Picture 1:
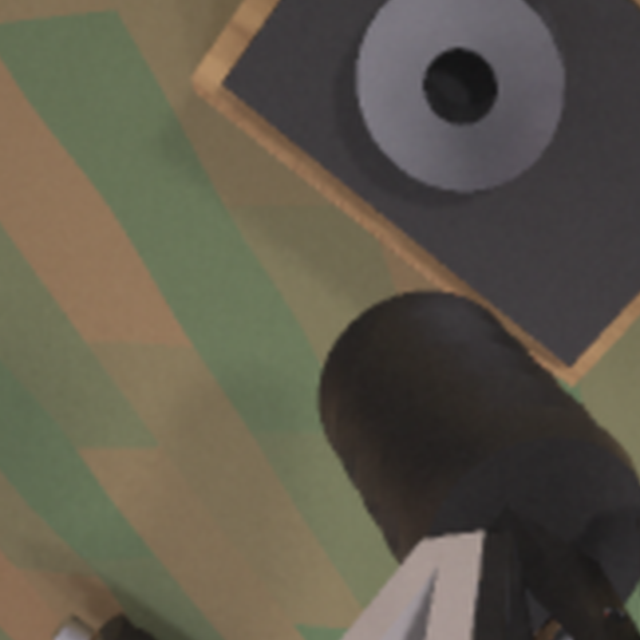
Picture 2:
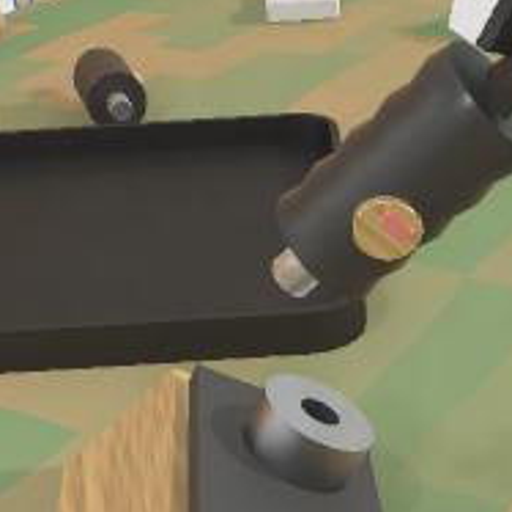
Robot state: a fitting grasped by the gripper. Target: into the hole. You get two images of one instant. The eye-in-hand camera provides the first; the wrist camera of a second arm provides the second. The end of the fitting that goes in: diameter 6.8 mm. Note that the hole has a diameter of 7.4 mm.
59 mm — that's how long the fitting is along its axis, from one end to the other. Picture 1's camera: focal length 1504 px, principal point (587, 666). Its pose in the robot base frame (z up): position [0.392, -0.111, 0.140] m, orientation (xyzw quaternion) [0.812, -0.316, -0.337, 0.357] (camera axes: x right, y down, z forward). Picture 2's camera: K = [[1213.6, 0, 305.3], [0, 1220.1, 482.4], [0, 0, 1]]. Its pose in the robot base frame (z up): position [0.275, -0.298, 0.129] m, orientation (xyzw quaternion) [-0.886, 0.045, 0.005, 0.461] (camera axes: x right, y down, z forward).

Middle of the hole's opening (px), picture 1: (460, 87)
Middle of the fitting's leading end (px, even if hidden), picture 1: (400, 364)
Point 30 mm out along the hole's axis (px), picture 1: (435, 173)
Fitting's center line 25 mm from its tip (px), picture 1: (477, 466)
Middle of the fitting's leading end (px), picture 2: (288, 278)
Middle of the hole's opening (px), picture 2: (320, 411)
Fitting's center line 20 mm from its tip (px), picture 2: (383, 194)
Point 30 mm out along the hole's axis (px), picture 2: (406, 261)
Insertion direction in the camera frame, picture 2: [-0.44, 0.75, 0.49]
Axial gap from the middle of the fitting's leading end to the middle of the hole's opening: 23.3 mm
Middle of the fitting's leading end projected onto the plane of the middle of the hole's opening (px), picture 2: (224, 402)
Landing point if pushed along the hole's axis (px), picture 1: (422, 278)
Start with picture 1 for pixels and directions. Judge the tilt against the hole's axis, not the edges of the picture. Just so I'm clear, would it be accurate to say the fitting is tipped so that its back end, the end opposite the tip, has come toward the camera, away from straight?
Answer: Yes
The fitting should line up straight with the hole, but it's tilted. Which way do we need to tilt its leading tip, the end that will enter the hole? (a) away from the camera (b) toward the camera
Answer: b
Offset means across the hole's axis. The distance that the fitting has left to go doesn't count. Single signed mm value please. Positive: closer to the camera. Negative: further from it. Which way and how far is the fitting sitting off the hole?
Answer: -20.1
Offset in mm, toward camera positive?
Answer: -20.1 mm
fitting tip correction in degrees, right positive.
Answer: 19
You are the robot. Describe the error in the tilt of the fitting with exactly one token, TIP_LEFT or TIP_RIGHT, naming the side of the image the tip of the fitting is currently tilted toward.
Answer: TIP_LEFT
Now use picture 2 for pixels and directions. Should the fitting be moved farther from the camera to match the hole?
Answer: Yes
